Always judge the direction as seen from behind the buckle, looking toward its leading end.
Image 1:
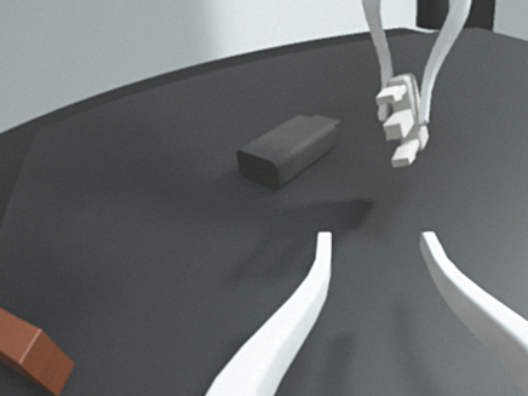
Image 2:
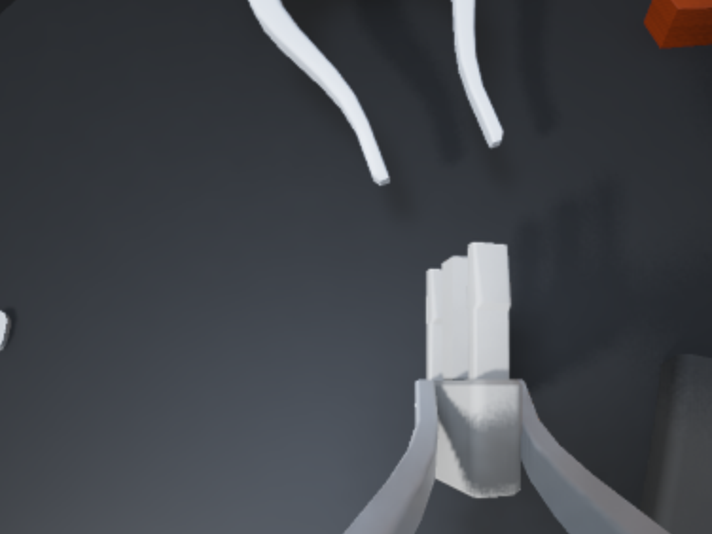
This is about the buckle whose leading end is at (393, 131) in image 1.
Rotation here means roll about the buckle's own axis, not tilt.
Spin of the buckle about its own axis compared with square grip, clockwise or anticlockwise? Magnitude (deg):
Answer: Clockwise, 15°
